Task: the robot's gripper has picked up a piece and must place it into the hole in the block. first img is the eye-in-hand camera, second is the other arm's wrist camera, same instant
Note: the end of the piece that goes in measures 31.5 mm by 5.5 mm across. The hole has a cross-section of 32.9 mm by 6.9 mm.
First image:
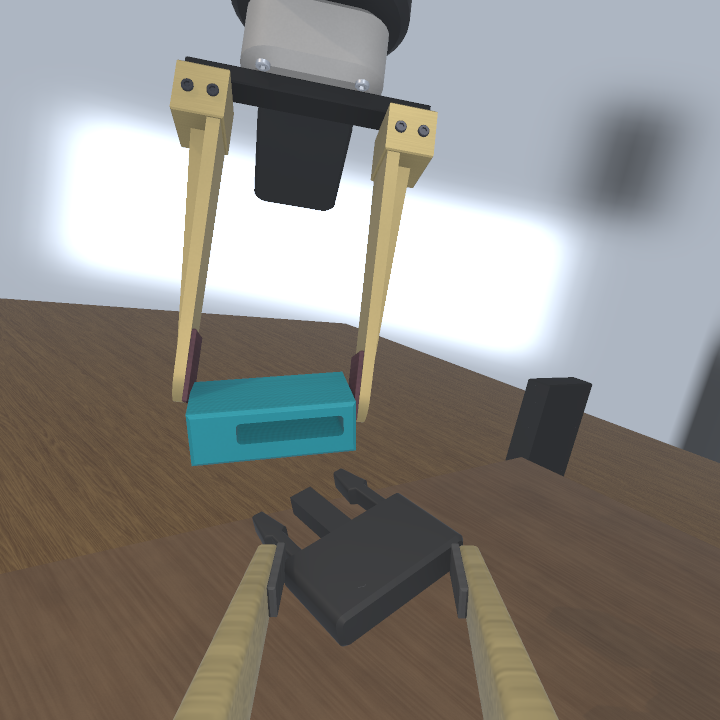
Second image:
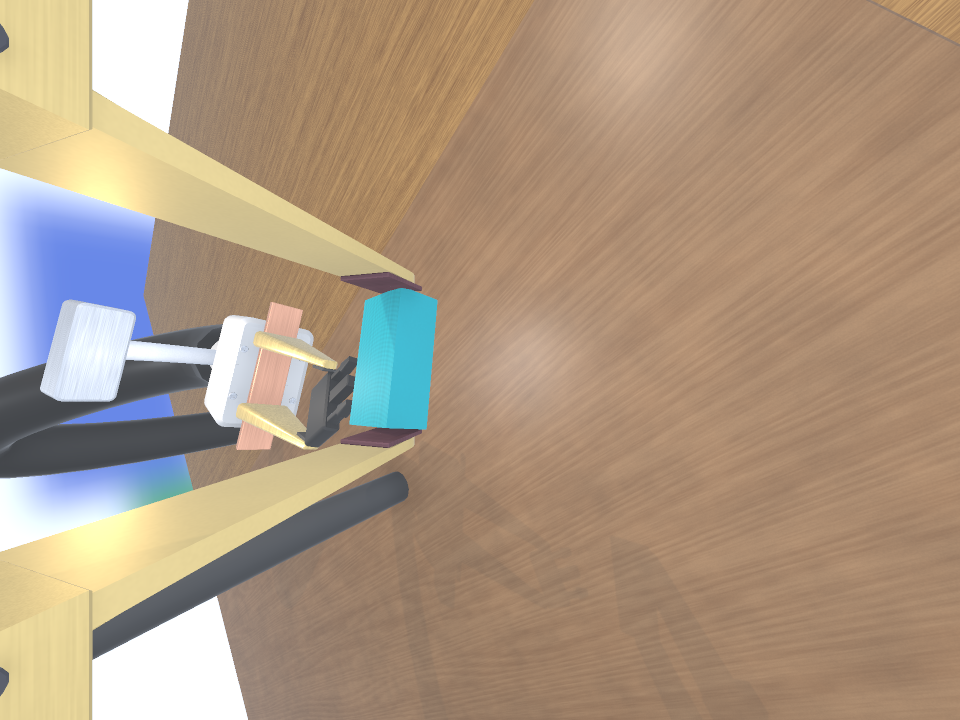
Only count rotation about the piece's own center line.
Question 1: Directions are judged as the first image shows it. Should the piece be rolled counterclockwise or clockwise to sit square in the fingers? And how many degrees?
Clockwise, 9 degrees

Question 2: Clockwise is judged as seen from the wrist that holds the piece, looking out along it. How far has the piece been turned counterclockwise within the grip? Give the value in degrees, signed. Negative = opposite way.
9

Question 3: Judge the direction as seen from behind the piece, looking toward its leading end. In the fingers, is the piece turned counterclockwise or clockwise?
Counterclockwise

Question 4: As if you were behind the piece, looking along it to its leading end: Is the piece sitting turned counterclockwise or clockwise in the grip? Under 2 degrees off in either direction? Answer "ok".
Counterclockwise
